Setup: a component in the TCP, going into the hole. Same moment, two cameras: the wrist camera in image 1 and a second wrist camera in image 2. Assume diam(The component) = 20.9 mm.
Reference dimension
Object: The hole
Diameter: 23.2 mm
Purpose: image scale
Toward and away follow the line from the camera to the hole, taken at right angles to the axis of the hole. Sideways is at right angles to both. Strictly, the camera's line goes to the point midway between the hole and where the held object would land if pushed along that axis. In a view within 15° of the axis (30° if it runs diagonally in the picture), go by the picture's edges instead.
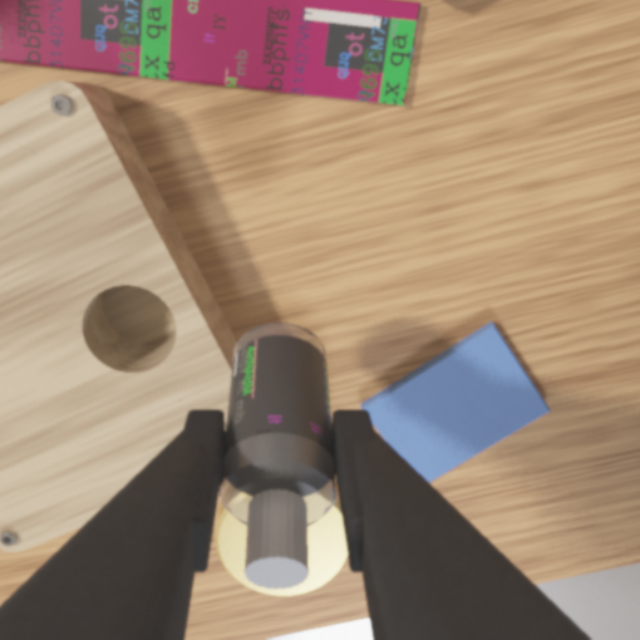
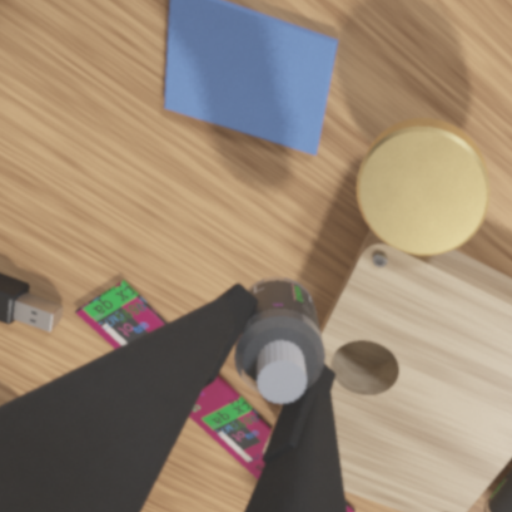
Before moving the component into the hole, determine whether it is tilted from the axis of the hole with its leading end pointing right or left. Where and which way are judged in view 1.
left

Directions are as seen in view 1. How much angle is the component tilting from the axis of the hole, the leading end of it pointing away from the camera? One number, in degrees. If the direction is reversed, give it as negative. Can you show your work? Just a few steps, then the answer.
If it were straight, the component would be seen about 23° from end-on
It's seen about 44° from end-on
Its back end leans 44 - 23 = 21° away from the camera, so its leading end points towards the camera
Answer: -21
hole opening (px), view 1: (129, 330)
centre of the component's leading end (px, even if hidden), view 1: (280, 351)
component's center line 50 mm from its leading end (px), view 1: (276, 567)
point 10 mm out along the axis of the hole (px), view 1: (119, 346)
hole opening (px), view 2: (365, 368)
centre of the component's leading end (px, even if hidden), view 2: (277, 309)
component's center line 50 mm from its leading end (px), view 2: (282, 380)
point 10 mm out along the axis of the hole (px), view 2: (360, 387)
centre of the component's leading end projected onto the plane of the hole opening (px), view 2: (287, 289)
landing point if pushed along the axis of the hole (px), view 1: (279, 332)

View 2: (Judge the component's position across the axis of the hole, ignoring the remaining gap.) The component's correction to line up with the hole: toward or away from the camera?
Away

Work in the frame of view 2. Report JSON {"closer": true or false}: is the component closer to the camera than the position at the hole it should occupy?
{"closer": true}

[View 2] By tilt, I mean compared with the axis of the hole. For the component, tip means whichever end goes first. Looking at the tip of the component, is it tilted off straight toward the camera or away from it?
Away

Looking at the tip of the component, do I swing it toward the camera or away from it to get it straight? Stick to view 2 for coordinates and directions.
Toward

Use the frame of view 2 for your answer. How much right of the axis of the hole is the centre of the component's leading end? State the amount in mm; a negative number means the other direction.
-31.3

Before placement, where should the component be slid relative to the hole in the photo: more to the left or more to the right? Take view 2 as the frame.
It should be slid more to the right.
